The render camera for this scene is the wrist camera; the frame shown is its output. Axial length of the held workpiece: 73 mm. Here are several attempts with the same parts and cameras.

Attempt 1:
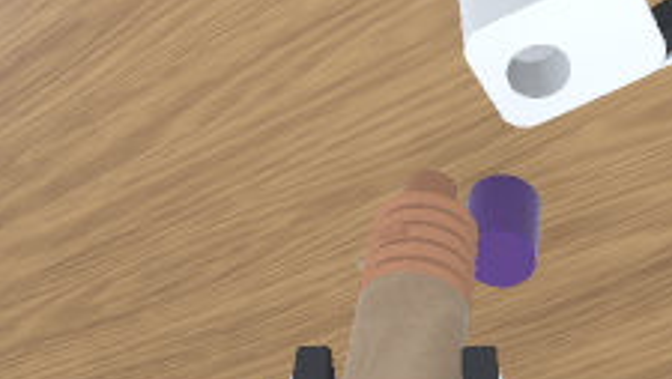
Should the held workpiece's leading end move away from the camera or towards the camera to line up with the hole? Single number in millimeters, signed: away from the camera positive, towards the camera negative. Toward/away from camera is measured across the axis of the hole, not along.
-24.9

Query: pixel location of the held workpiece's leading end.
[431, 188]

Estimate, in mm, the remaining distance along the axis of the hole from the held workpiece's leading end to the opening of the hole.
0.8 mm

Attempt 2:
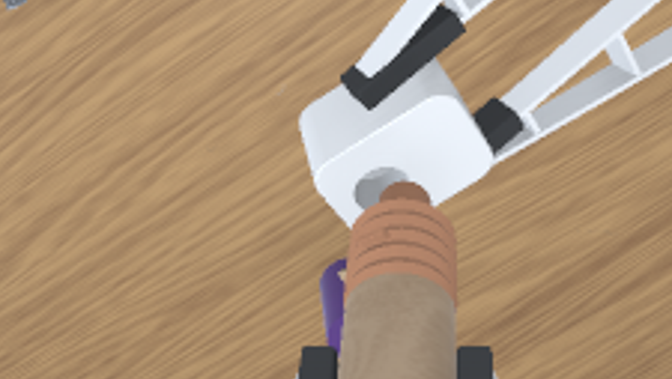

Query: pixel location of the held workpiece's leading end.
[405, 200]

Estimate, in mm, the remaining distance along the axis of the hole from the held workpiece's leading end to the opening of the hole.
4.6 mm

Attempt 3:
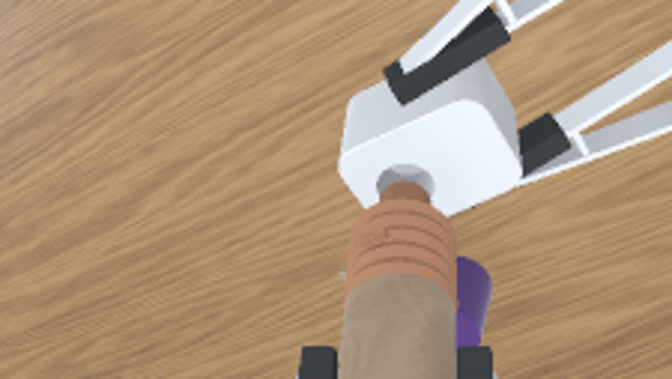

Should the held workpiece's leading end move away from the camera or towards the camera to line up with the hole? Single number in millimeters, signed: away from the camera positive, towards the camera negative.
0.0

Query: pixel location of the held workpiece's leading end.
[405, 200]

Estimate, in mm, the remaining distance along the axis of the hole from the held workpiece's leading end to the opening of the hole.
4.6 mm

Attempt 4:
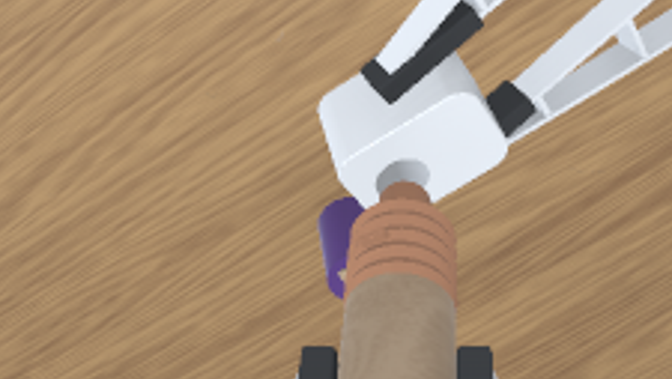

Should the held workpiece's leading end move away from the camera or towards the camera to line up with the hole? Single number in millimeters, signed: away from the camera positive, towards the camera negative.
4.3

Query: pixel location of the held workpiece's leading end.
[405, 200]

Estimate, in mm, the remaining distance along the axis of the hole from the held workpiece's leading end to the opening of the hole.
9.9 mm

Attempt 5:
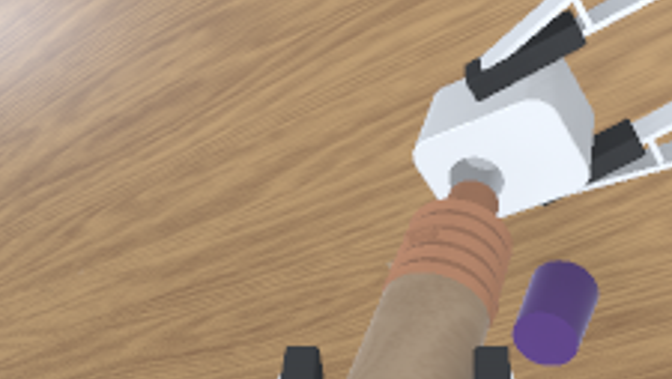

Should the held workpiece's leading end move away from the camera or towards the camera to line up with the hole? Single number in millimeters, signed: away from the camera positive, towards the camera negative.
3.9

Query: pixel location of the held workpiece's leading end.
[474, 200]

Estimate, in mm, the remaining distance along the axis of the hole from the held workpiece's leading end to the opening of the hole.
11.7 mm
